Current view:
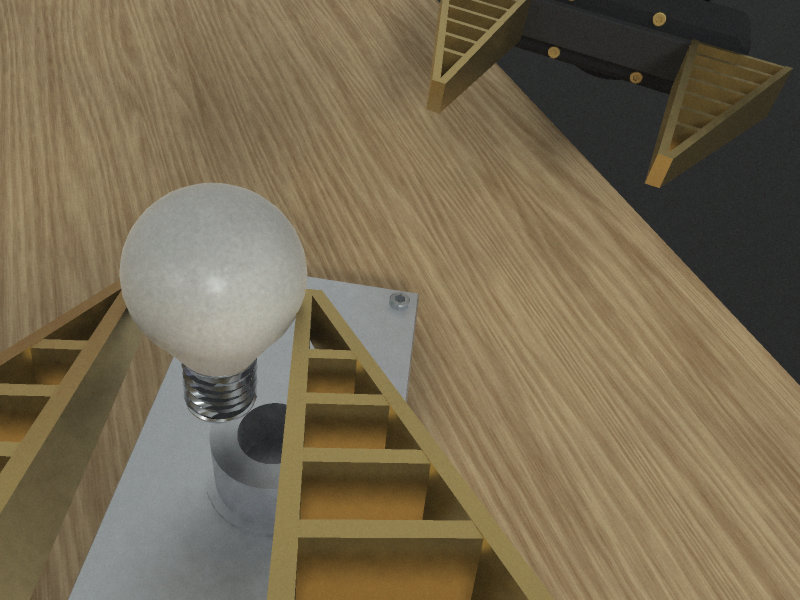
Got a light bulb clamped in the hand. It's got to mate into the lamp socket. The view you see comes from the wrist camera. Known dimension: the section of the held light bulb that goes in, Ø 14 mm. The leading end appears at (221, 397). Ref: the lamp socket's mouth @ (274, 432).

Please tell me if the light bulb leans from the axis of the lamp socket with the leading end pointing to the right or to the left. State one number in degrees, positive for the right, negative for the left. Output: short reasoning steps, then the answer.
Leading end at (221, 397)
30 mm back along its center line: (216, 281)
If it were straight, that would be at (209, 288)
The difference has a component of 7.5 px to the right
At about 6.23 px/mm, that's 7.5 / 6.23 = 1.2 mm
Its top leans asin(1.2 / 30) = 2° that way, so its leading end points to the left
Final answer: -2

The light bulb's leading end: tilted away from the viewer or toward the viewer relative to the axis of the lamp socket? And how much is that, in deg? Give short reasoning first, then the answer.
If it were straight, the light bulb would be seen about 37° from end-on
It's seen about 40° from end-on
Its top leans 40 - 37 = 3° away from the viewer, so its leading end points toward the viewer
Final answer: 3 degrees toward
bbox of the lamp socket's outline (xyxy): [237, 403, 310, 464]
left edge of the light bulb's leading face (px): (185, 399)
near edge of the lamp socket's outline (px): (276, 463)
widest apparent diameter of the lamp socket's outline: 73 px
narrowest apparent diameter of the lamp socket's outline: 60 px
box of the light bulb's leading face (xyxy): [185, 371, 255, 424]
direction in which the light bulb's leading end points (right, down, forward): [-0.15, 0.74, 0.66]
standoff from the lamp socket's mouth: 12.1 mm
